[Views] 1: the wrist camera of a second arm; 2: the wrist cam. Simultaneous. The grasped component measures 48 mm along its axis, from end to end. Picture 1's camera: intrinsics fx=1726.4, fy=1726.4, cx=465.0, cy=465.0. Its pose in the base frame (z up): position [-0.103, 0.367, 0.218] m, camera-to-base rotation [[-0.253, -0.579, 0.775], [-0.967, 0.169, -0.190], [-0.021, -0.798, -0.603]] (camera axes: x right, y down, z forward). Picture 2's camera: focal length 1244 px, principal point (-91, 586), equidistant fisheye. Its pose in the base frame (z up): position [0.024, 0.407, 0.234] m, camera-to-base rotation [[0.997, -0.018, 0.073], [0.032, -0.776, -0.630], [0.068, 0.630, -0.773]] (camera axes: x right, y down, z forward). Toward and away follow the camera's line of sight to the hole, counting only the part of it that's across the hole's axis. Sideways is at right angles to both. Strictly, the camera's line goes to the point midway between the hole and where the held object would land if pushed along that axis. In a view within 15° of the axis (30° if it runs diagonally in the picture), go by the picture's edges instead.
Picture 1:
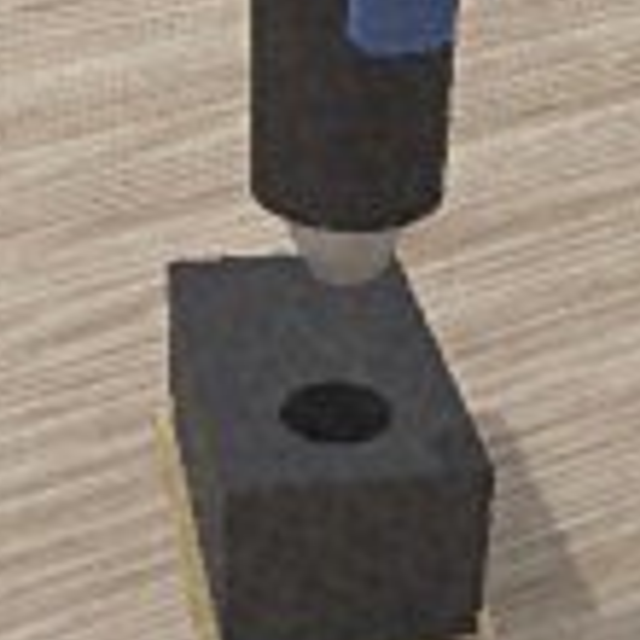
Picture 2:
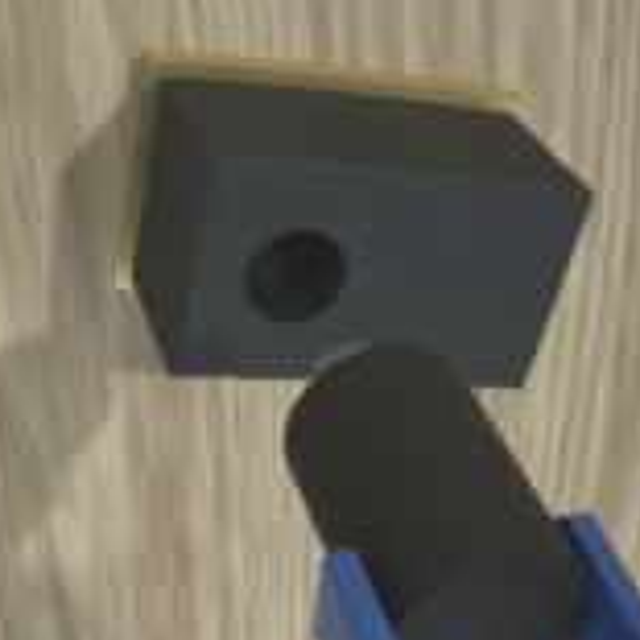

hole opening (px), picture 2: (295, 277)
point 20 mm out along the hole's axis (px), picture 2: (341, 356)

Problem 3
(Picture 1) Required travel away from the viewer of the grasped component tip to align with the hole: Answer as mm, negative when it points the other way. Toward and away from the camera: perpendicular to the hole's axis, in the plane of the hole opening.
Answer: 0.3
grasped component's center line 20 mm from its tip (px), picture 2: (401, 469)
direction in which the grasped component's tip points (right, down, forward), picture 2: [-0.07, -0.70, 0.71]
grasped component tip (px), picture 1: (344, 267)
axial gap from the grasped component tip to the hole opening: 23.3 mm

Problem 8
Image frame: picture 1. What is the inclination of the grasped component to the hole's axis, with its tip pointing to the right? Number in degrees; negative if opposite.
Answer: 0.1
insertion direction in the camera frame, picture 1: [-0.07, 0.81, 0.58]
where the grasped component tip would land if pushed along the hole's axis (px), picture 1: (338, 414)
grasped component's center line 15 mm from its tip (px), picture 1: (348, 162)
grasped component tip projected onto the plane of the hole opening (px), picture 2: (293, 278)
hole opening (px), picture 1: (337, 412)

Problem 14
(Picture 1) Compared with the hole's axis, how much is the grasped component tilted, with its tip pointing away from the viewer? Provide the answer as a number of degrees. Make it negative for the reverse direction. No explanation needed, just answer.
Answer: -0.2
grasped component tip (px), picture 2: (346, 371)
